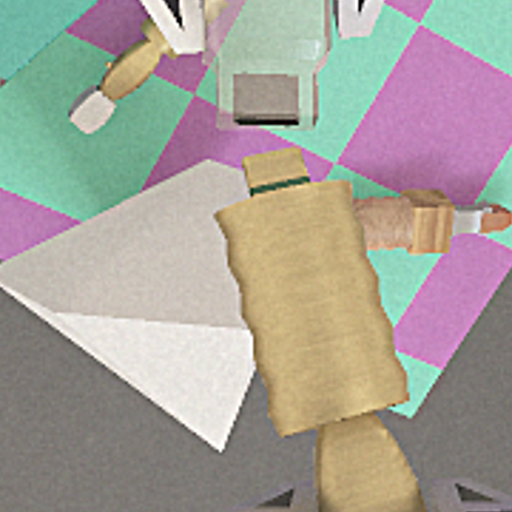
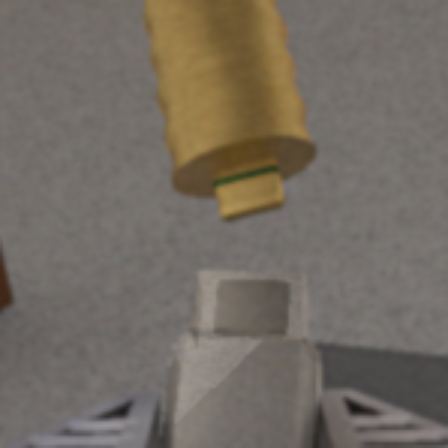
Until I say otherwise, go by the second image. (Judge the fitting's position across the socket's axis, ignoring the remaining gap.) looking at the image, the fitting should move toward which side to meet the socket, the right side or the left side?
the right side
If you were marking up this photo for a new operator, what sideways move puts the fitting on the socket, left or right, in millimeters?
Right, 0.6 mm
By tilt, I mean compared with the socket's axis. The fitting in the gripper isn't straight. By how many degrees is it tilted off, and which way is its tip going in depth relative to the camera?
2.3°, tip toward the camera
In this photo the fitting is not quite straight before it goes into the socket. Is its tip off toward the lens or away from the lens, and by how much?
Toward the lens, 2.3°
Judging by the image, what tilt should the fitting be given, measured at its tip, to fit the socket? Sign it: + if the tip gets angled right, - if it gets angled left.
-14.6°
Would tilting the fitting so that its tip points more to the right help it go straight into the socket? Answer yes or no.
no
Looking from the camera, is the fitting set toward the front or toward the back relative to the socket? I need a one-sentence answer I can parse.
It is set toward the front.
